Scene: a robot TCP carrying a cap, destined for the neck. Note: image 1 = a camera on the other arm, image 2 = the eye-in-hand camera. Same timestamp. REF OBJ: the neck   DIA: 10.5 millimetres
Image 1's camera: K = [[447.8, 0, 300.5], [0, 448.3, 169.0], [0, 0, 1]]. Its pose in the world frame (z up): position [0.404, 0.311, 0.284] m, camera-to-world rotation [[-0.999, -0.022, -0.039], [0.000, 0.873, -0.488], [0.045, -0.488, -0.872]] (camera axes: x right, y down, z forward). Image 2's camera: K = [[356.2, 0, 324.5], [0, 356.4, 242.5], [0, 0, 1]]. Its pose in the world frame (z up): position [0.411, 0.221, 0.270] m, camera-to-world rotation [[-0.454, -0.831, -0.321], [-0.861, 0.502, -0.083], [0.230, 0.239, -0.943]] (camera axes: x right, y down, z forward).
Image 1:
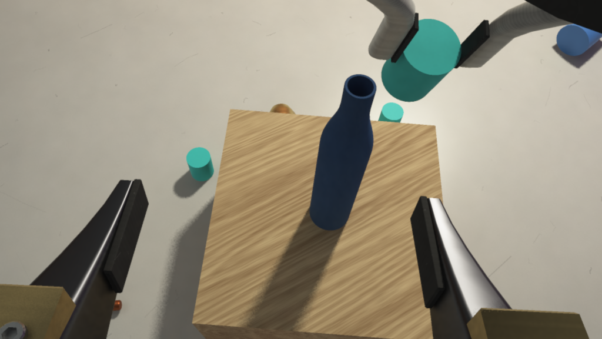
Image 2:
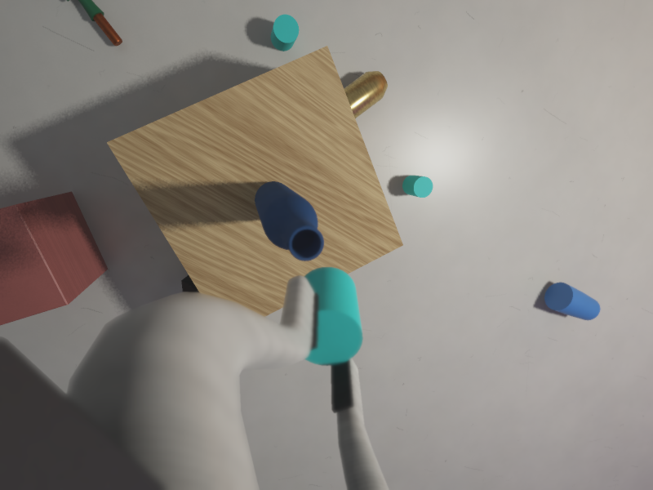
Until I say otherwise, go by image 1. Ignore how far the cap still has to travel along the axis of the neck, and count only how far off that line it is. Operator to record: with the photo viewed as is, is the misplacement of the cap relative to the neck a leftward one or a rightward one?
Rightward
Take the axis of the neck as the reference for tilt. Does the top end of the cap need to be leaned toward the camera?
No
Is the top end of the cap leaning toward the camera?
Yes
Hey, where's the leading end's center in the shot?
(406, 77)
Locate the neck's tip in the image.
(360, 86)
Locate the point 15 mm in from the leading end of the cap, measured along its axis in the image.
(424, 54)
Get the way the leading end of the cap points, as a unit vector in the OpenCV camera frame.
[-0.11, 0.21, 0.97]
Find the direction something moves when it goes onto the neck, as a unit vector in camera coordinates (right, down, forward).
[-0.05, 0.49, 0.87]
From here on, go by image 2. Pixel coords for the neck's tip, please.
(306, 243)
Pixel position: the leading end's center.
(327, 291)
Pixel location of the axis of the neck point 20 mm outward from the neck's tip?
(321, 264)
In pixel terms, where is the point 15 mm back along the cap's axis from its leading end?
(327, 325)
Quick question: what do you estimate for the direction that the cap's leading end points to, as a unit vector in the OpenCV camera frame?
[0.00, -0.43, 0.90]
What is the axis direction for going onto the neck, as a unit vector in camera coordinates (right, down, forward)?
[-0.23, -0.24, 0.94]
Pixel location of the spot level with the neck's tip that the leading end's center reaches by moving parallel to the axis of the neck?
(321, 283)
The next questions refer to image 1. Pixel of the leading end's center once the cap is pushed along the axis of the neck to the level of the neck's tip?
(401, 91)
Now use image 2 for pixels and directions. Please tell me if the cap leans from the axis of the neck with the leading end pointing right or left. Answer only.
right
